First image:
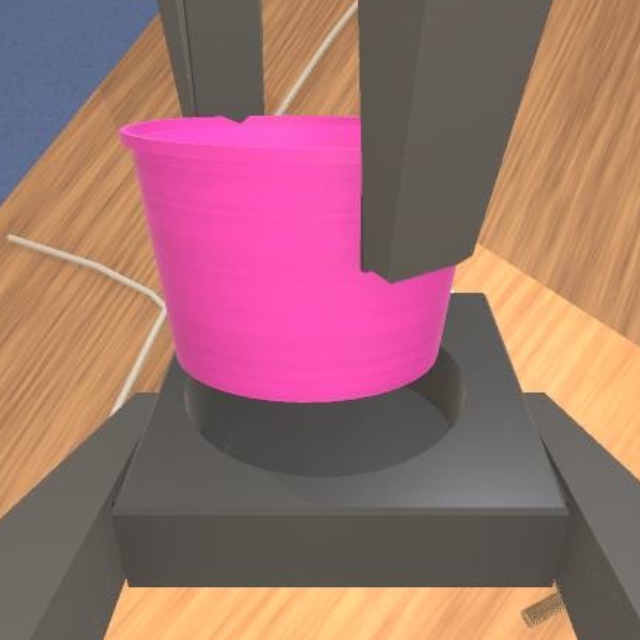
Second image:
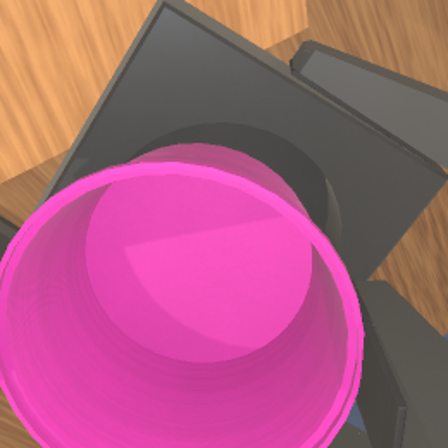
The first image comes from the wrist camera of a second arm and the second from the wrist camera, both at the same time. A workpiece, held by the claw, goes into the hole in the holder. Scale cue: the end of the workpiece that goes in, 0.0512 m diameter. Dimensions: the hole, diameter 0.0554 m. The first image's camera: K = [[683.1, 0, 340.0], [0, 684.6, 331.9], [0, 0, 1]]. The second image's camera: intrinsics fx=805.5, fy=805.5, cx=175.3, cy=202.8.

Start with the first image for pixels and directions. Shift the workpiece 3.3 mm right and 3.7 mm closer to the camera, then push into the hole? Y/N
No. Tilt the workpiece's tail end 10.0° closer to the camera, pivoting on its leading end. Then make that move, and push it straight in.
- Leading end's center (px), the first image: (308, 343)
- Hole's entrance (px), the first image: (325, 379)
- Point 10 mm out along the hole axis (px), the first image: (324, 337)
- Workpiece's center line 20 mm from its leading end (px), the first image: (307, 244)
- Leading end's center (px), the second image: (197, 258)
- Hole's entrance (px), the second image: (217, 241)
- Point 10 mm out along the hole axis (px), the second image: (220, 261)
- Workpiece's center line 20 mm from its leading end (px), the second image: (185, 295)
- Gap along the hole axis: 6.4 mm
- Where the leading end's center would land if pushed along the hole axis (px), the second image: (196, 245)
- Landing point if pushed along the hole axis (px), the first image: (308, 369)

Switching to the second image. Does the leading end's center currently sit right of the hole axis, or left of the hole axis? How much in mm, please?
4.9 mm left

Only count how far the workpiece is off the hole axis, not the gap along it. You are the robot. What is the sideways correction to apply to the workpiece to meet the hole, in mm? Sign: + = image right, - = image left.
+4.9 mm

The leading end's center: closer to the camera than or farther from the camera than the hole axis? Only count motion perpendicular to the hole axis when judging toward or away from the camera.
Farther
